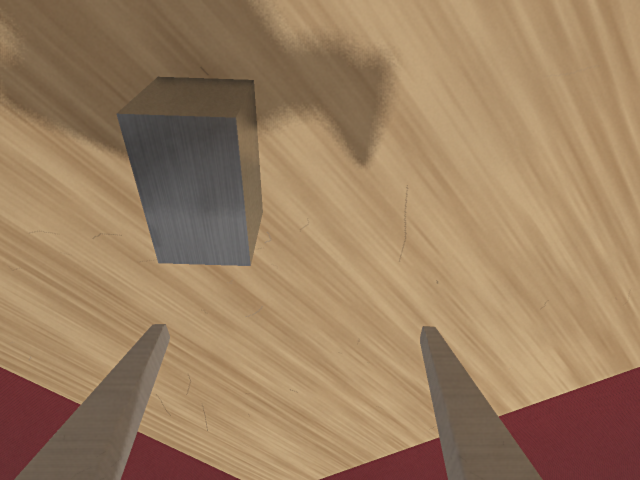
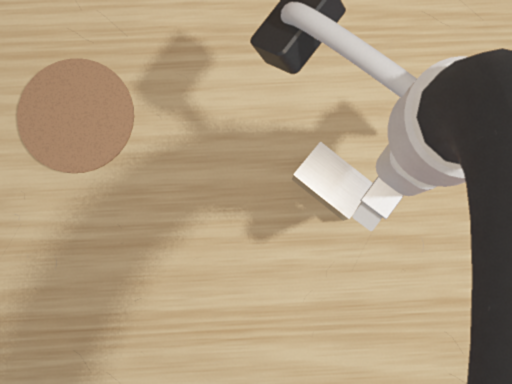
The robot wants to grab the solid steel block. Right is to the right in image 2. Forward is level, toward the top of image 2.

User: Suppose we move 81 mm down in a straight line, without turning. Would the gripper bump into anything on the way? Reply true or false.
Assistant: true
